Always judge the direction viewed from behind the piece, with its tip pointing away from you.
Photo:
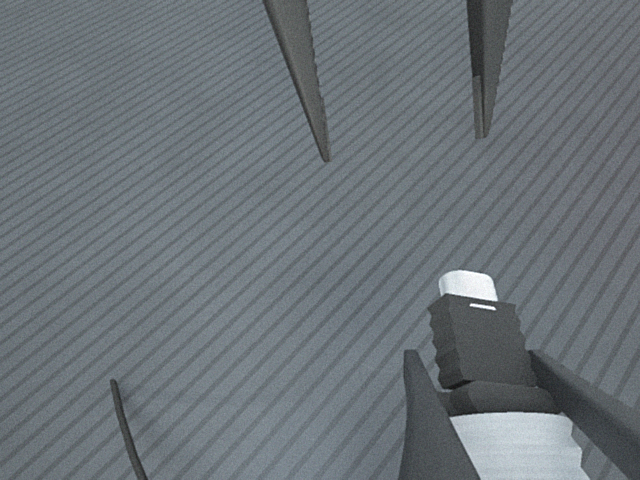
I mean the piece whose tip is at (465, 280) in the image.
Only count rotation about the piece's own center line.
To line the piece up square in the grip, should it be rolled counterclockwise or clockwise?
Counterclockwise
